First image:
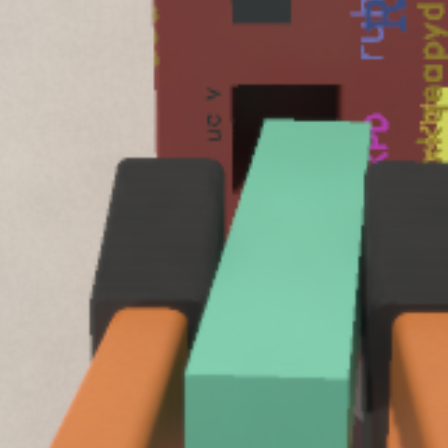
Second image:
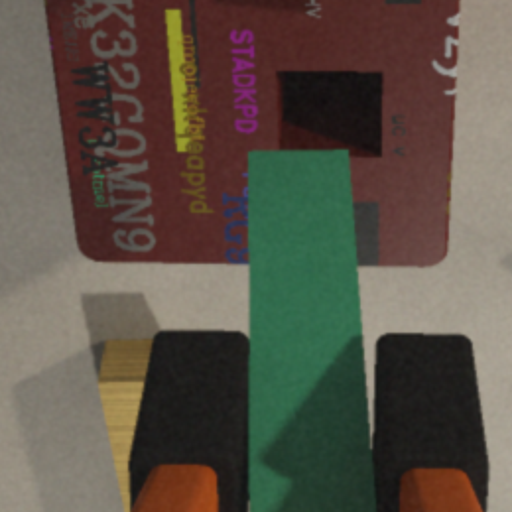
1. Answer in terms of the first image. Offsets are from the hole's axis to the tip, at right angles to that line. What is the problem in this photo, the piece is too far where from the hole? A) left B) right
B
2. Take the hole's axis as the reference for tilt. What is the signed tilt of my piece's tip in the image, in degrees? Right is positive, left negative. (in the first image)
4°
